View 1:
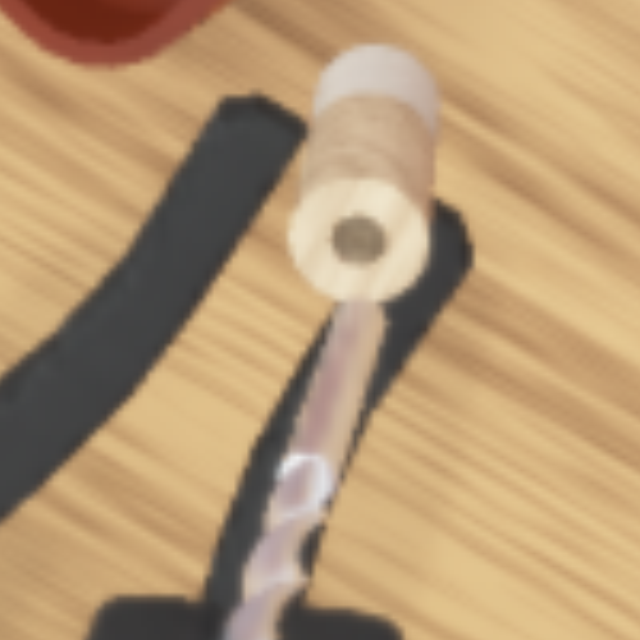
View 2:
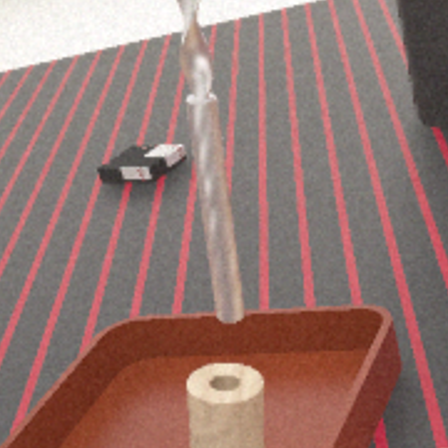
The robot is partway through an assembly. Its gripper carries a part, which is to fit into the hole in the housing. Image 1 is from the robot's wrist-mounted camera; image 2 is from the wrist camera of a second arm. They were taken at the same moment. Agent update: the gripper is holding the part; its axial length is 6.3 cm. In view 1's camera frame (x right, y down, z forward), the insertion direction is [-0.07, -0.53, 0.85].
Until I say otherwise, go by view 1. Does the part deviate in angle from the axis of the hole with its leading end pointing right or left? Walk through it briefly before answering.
Leading end at [361, 317]
30 mm back along its center line: [303, 493]
If it were straight, that would be at [333, 530]
The difference has a component of 34.8 px left
At about 16.04 px/mm, that's 34.8 / 16.04 = 2.2 mm
Its rear end leans asin(2.2 / 30) = 4° that way, so its leading end points right
=> Right
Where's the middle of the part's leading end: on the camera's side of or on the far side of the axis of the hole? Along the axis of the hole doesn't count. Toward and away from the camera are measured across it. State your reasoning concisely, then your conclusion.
View 1: leading end at [361, 317], hole at [358, 241]
View 2: leading end at [231, 317], hole at [225, 382]
Let g be the gap along the axis, d the offset away from view 1's camera, and s the offset to the right in view 1
s ≈ 0.9 mm
In view 1 it looks 5.5 mm out along the axis: 0.43 g + 0.9 d = 5.5
In view 2 it looks 8.4 mm out along the axis: 0.85 g - 0.52 d + 0.13 s = 8.4
Solving: g = 10.4 mm, d = 1.1 mm
=> Far side
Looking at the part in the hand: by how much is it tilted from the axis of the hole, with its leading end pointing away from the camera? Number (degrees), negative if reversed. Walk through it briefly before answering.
Leading end at [361, 317]
30 mm back along its center line: [303, 493]
If it were straight, that would be at [333, 530]
The difference has a component of 32.2 px towards the camera
At about 13.57 px/mm, that's 32.2 / 13.57 = 2.4 mm
Its rear end leans asin(2.4 / 30) = 5° that way, so its leading end points away from the camera
=> 5
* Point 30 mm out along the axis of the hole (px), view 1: [332, 434]
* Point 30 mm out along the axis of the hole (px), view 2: [216, 172]
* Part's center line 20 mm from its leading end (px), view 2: [210, 167]
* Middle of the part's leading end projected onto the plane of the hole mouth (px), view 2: [233, 385]
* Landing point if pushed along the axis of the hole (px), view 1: [369, 255]
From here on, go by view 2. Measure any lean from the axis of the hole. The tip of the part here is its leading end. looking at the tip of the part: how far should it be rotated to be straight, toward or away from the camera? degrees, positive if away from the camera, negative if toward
+3°
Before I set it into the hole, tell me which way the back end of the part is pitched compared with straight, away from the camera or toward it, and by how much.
Away from the camera by 3°
